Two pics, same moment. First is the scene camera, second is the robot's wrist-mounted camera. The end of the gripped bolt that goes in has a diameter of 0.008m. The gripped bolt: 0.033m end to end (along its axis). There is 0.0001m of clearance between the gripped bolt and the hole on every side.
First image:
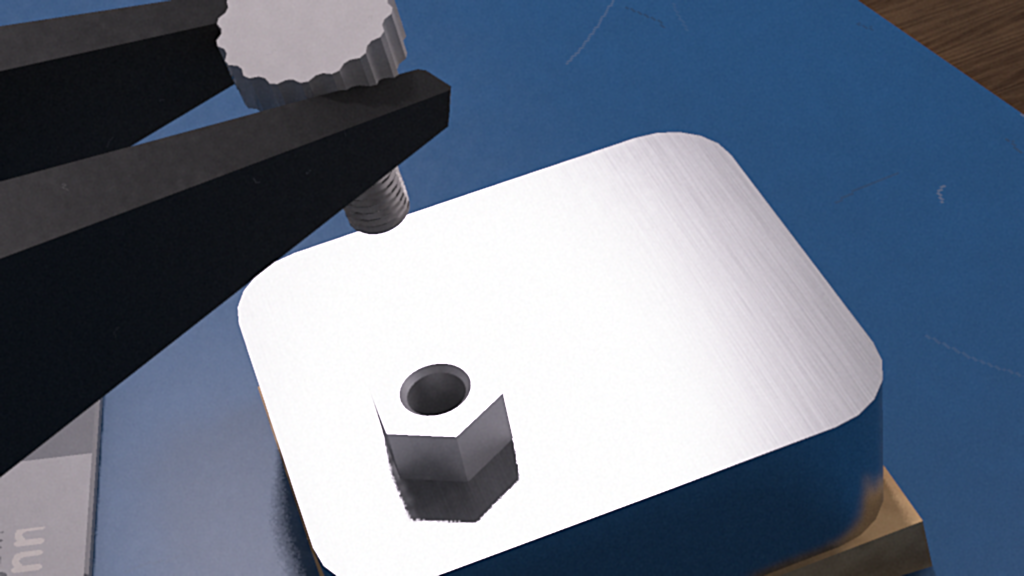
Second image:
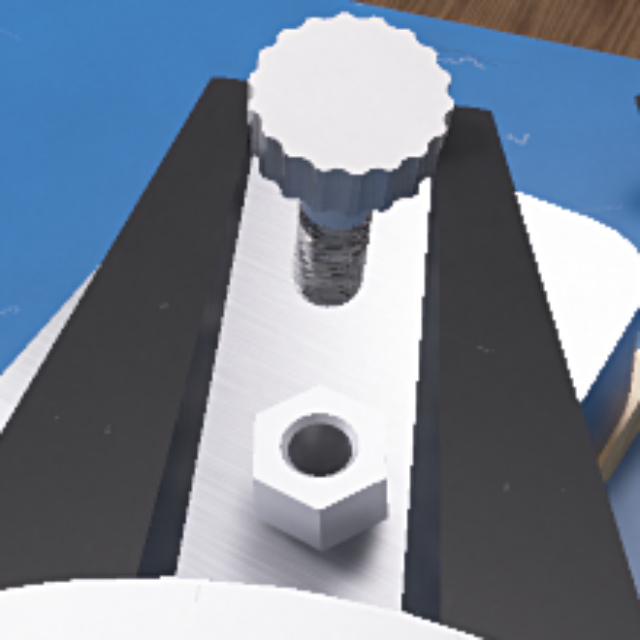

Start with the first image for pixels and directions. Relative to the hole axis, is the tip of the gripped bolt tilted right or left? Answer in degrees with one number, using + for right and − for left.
4

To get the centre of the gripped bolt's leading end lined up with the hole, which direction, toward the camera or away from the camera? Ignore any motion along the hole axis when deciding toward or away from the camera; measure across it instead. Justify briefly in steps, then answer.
The first image: tip at (379, 210), hole at (435, 389)
The second image: tip at (327, 278), hole at (319, 445)
Let g be the gap along the axis, d the offset away from the first image's camera, and s the offset to the right in the first image
s ≈ -1.1 mm
In the first image it looks 22.6 mm out along the axis: 0.71 g + 0.7 d = 22.6
In the second image it looks 2.2 mm across the axis (right is positive): -0.76 d + 0.65 s = 2.2
Solving: g = 35.6 mm, d = -3.8 mm
Answer: Away

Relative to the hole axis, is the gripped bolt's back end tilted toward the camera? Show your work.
If it were straight, the gripped bolt would be seen about 52° from end-on
It's seen about 41° from end-on
Its back end leans 52 - 41 = 11° toward the camera, so its tip points away from the camera
Answer: Yes
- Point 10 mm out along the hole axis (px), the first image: (421, 337)
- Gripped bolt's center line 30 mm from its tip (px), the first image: (312, 38)
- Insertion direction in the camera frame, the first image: [0.15, 0.73, 0.67]
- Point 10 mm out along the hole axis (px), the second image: (316, 397)
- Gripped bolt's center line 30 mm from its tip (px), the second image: (347, 113)
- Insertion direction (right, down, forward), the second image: [0.10, 0.71, 0.70]
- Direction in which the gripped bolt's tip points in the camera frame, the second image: [0.01, 0.58, 0.81]
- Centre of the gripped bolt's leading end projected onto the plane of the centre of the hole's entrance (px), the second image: (338, 465)
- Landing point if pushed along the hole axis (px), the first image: (432, 410)

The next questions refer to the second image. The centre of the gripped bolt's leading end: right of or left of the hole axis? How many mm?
Right, 2.2 mm

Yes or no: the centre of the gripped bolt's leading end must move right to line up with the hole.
No
